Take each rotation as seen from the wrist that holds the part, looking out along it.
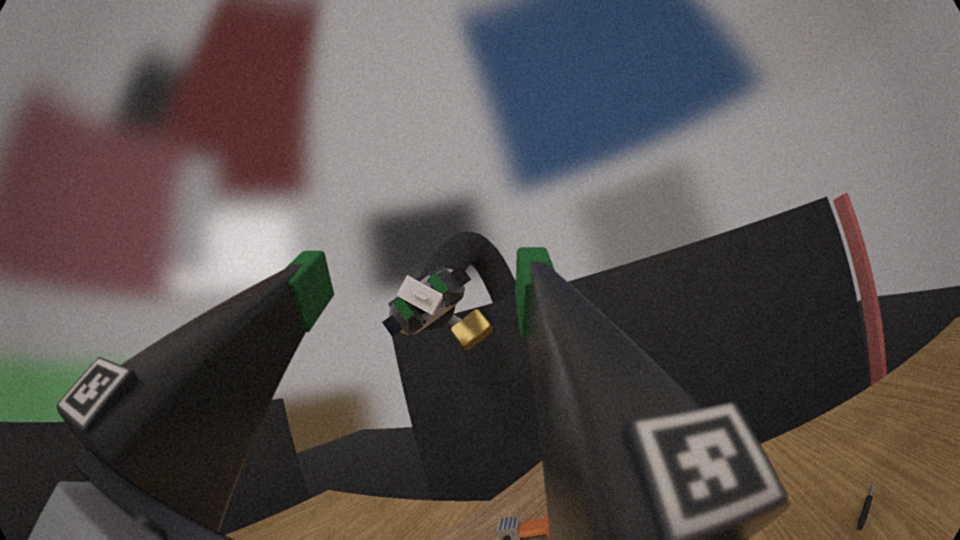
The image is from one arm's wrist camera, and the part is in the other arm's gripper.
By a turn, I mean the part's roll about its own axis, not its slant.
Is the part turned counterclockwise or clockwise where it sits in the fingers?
clockwise
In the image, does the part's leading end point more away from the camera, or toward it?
toward
